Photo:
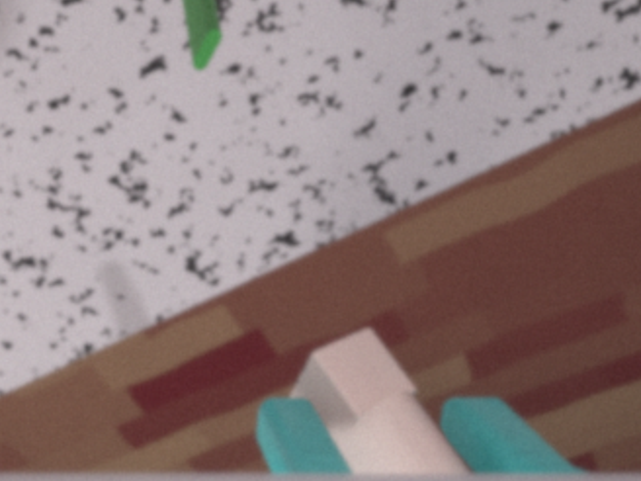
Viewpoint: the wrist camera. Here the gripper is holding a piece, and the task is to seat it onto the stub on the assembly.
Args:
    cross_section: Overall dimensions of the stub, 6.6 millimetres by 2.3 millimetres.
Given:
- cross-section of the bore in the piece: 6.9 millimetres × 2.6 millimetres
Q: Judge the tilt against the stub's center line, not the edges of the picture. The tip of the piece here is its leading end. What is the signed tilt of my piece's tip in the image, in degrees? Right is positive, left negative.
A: -21°

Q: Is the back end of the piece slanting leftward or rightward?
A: It slants rightward.

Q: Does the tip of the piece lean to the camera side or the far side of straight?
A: It leans to the camera side, by 23°.

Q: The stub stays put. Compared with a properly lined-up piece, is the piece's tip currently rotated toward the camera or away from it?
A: The tip is rotated 23° toward the camera.

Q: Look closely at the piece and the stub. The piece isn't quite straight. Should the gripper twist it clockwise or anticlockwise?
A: clockwise

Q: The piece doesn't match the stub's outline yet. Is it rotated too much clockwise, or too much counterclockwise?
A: It's rotated too much counterclockwise.

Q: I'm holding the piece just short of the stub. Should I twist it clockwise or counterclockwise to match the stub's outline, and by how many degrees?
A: Clockwise, 22 degrees.

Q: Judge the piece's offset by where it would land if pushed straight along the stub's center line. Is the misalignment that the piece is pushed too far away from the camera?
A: Yes

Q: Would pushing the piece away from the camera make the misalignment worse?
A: Yes

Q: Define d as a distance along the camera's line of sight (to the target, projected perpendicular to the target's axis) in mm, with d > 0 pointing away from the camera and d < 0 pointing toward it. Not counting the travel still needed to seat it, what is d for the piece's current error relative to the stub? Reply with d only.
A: 4.3

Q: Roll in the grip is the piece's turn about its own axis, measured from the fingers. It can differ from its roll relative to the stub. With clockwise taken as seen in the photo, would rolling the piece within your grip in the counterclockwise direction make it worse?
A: No

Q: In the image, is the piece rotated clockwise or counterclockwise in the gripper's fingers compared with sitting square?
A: clockwise

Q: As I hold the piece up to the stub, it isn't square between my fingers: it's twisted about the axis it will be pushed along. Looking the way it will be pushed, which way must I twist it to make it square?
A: Counterclockwise

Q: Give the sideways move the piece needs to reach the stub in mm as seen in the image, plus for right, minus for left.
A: -5.8 mm

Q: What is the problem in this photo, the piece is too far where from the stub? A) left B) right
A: B
